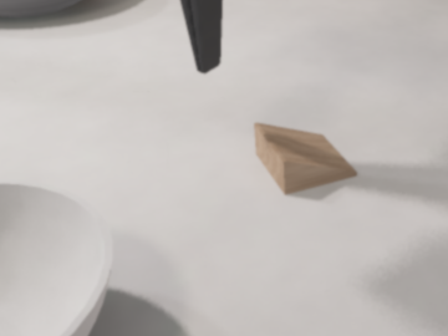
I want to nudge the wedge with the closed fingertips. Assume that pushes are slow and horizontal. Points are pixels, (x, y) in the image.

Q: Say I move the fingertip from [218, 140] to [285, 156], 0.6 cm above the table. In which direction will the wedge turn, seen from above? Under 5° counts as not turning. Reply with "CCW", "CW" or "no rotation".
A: CW
